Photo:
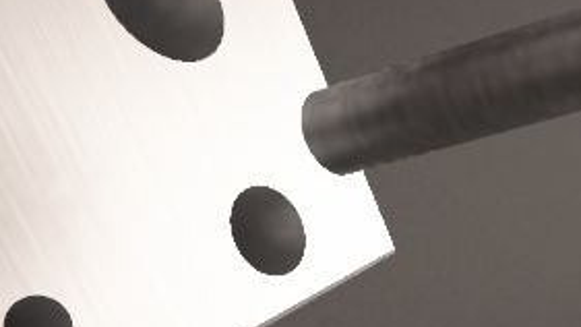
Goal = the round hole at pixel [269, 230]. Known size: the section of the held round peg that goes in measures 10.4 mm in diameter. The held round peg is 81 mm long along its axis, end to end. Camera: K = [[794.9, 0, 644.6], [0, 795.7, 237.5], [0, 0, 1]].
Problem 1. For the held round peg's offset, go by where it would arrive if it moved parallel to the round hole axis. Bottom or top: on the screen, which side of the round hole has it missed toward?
top
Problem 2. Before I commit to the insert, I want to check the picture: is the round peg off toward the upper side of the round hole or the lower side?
It's off toward the upper side in the picture.
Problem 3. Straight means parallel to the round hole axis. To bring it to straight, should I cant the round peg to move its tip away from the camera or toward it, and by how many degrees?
Tip away from the camera, 2°
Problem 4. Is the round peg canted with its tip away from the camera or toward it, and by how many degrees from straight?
Tip toward the camera, 2°
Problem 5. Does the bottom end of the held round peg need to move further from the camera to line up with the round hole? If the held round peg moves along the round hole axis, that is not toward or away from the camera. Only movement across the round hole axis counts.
yes
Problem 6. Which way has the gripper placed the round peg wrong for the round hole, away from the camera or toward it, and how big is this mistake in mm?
Toward the camera, 8 mm.
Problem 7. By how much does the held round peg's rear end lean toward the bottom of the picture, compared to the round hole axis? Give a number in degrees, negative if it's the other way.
3
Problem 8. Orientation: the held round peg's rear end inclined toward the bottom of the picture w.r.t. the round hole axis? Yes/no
yes
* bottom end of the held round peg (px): (328, 134)
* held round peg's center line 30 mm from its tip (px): (554, 67)
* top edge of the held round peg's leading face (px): (314, 97)
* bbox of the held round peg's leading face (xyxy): [300, 97, 353, 171]
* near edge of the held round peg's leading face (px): (304, 140)
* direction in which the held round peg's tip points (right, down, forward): [-0.94, 0.20, 0.29]
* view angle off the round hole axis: 46°
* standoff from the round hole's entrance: 22 mm
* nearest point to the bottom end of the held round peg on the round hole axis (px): (396, 191)
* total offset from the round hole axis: 13 mm
